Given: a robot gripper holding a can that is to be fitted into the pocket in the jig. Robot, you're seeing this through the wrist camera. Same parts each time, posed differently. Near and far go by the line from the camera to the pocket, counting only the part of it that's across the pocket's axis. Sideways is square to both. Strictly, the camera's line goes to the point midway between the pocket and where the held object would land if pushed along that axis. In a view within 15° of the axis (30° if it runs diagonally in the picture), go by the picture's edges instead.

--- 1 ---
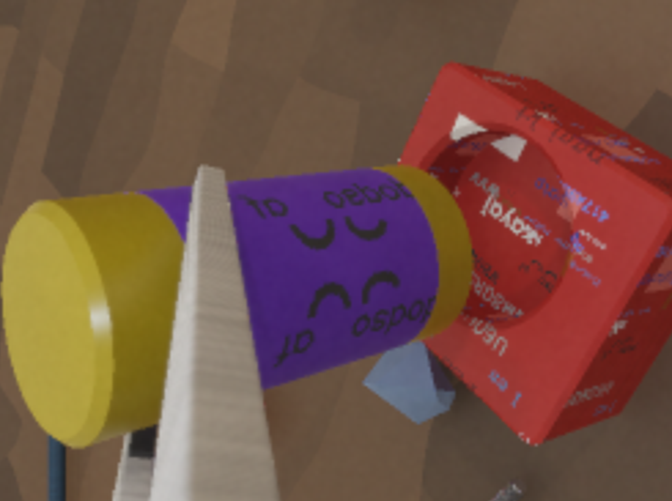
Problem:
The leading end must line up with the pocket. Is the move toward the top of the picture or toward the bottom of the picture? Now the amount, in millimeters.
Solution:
up, 5.5 mm

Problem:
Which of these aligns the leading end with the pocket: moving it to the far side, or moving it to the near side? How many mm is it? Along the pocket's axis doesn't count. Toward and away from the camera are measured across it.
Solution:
near side, 11.3 mm

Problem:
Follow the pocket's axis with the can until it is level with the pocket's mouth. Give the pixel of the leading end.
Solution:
(446, 248)

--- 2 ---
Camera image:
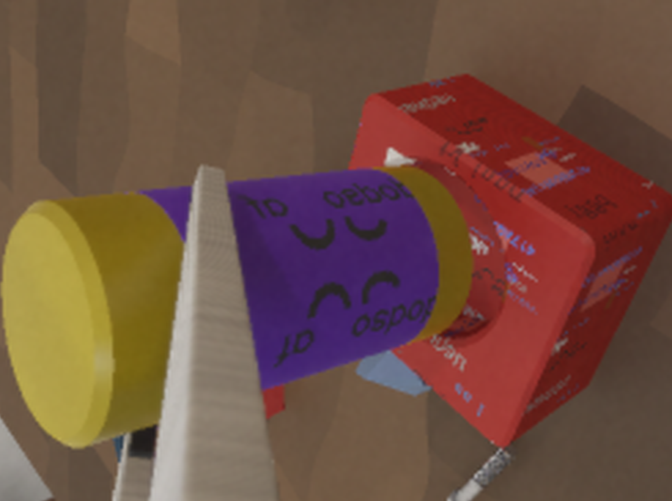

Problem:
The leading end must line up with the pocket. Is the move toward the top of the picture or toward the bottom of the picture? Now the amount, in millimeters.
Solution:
down, 2.2 mm

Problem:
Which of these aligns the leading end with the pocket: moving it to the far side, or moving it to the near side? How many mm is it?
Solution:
far side, 6.1 mm

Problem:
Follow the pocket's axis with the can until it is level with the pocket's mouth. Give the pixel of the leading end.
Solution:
(437, 239)

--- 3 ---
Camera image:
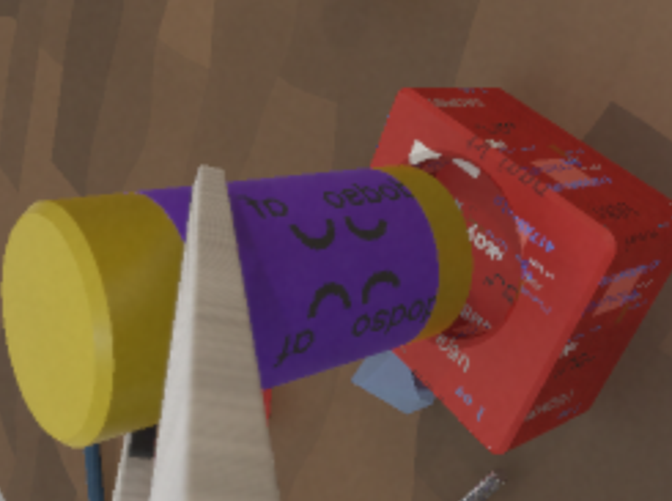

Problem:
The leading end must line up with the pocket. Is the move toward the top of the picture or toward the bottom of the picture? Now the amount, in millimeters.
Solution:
down, 1.2 mm

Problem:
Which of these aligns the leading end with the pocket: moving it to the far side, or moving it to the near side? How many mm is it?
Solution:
far side, 2.1 mm

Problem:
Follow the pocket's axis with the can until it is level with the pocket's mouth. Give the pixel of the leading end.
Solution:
(445, 243)

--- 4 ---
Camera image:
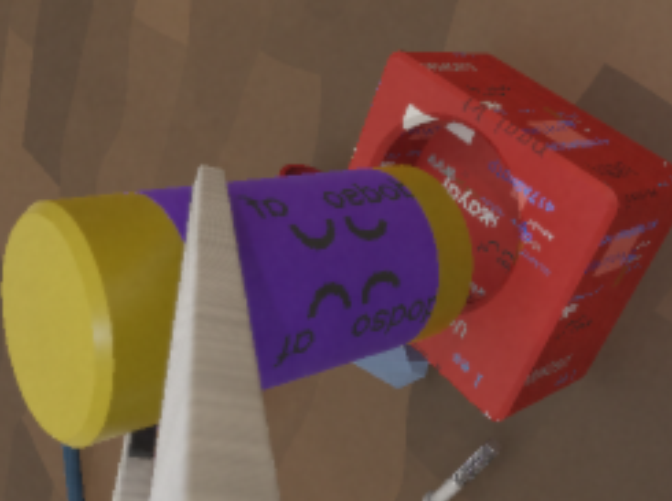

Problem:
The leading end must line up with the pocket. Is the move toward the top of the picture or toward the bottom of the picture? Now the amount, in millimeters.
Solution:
up, 7.4 mm

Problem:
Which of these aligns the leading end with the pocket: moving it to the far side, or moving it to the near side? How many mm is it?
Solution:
near side, 1.6 mm

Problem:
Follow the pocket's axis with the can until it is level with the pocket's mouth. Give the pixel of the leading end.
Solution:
(437, 244)

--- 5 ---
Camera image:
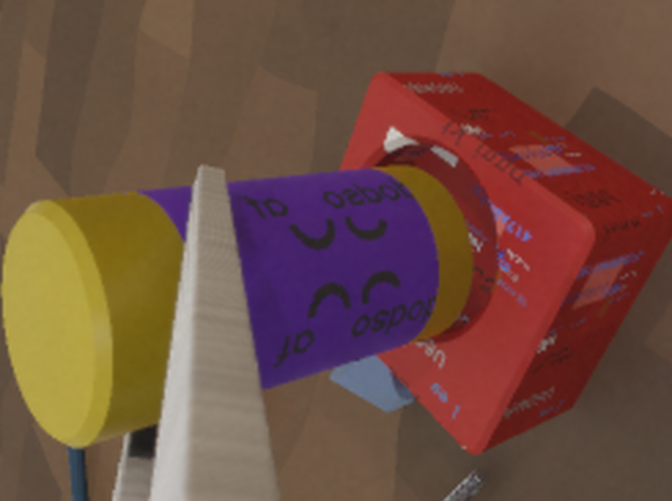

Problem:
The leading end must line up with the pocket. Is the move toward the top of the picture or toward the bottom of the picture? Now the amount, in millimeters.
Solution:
up, 2.4 mm

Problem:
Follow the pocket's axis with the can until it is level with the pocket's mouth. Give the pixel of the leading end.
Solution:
(417, 249)

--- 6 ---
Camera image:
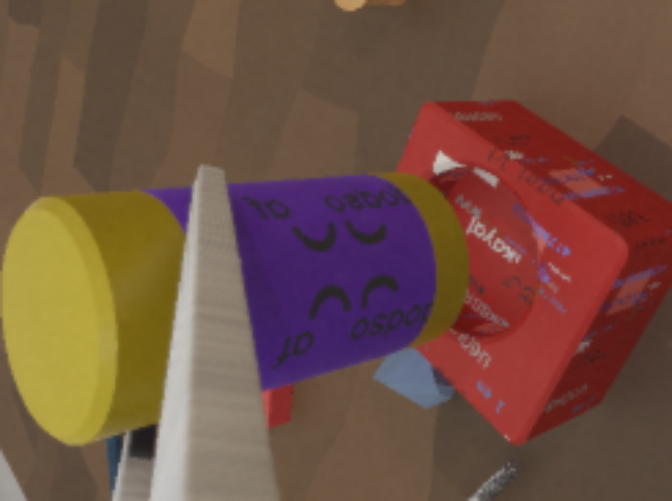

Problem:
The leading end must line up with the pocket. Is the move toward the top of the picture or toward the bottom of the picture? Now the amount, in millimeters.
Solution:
down, 2.0 mm

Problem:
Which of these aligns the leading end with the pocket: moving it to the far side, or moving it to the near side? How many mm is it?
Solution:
far side, 6.9 mm

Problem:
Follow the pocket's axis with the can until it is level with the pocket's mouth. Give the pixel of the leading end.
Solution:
(479, 242)

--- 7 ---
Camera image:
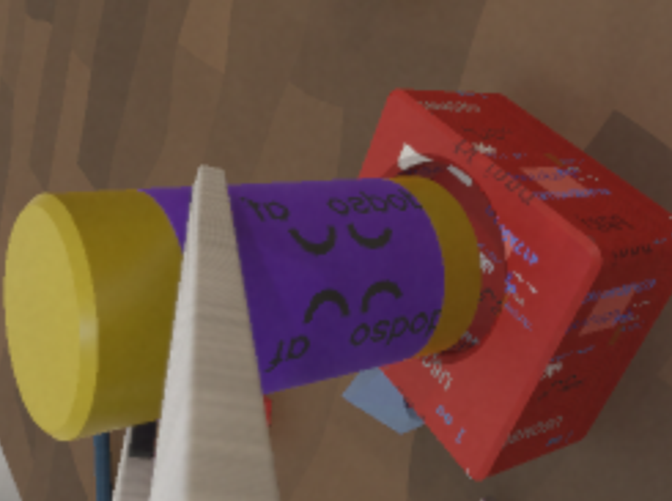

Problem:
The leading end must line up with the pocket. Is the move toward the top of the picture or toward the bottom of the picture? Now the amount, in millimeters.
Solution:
up, 1.1 mm

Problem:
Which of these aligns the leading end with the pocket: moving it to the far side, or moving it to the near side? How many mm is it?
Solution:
far side, 1.2 mm

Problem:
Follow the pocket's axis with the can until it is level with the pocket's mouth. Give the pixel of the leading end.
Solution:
(429, 262)

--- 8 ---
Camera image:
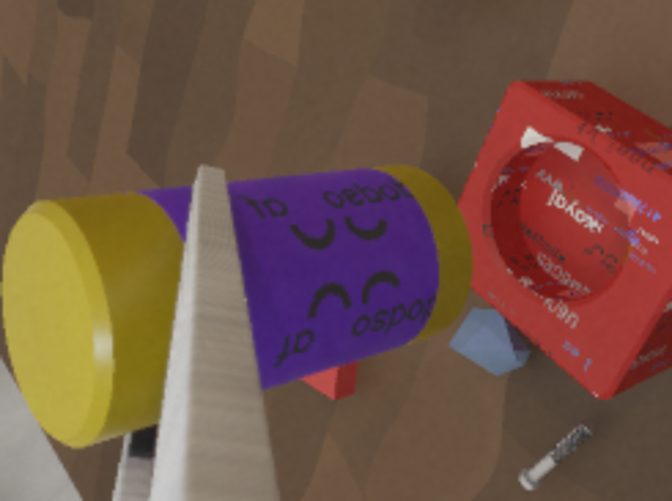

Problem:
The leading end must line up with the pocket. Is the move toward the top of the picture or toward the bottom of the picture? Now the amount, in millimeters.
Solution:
0.0 mm

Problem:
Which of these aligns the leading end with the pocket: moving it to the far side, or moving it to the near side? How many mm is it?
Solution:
0.0 mm

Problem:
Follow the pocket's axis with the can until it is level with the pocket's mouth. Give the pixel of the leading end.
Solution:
(550, 221)
